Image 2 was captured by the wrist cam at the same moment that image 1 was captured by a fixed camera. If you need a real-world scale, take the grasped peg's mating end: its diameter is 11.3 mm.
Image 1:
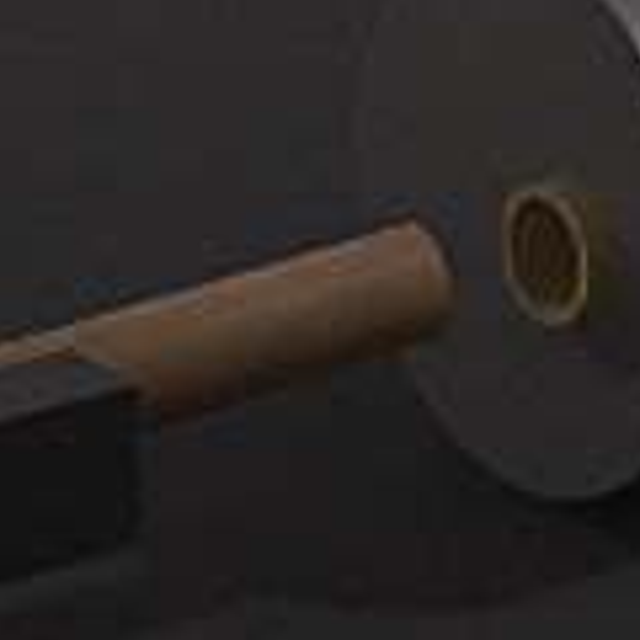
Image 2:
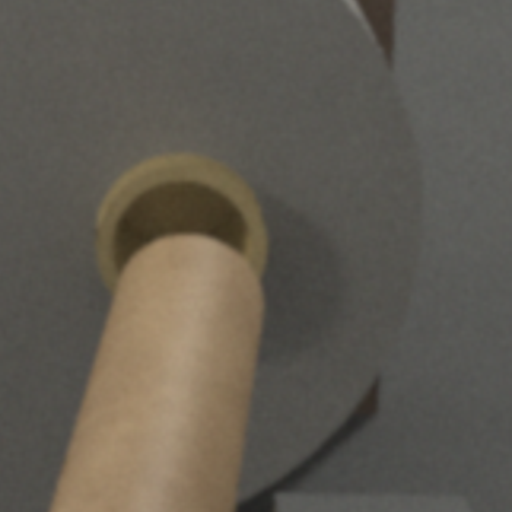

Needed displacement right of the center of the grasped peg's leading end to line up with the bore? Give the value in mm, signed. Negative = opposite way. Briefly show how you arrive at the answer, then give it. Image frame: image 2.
Leading end at [189, 302], bore at [181, 247]
Gap along the axis ≈ 14.9 mm
Pushed straight in, it lands at [183, 240]
Its miss has a component of 2.6 px right
Scale that way ≈ 11.97 px/mm
Offset = 2.6 / 11.97 = 0.2 mm
So: -0.2
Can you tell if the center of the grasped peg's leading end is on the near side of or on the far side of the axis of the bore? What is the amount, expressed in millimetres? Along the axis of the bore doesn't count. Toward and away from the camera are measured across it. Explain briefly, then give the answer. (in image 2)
Image 2: leading end at [189, 302], bore at [181, 247]
Image 1: leading end at [424, 280], bore at [543, 255]
Let g be the gap along the axis, d the offset away from image 2's camera, and s the offset to the right in image 2
s ≈ 0.2 mm
In image 2 it looks 4.2 mm out along the axis: 0.33 g + 0.95 d = 4.2
In image 1 it looks 11.8 mm out along the axis: 0.81 g + 0.17 d - 0.56 s = 11.8
Solving: g = 14.9 mm, d = -0.7 mm
So: 0.7 mm to the near side
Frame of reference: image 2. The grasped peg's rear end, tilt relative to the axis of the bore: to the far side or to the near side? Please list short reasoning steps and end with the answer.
Leading end at [189, 302]
20 mm back along its center line: [160, 434]
If it were straight, that would be at [200, 407]
The difference has a component of 24.2 px to the far side
At about 13.96 px/mm, that's 24.2 / 13.96 = 1.7 mm
Its rear end leans asin(1.7 / 20) = 5° that way, so its leading end points to the near side
So: far side
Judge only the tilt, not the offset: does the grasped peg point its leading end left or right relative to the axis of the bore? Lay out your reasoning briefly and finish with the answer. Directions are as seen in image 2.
Leading end at [189, 302]
20 mm back along its center line: [160, 434]
If it were straight, that would be at [200, 407]
The difference has a component of 42.5 px left
At about 14.83 px/mm, that's 42.5 / 14.83 = 2.9 mm
Its rear end leans asin(2.9 / 20) = 8° that way, so its leading end points right
So: right
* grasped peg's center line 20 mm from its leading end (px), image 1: [237, 338]
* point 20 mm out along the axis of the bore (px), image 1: [380, 298]
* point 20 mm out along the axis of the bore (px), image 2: [190, 335]
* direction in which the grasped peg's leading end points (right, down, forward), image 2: [0.13, -0.28, 0.95]
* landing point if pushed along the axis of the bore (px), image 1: [544, 249]
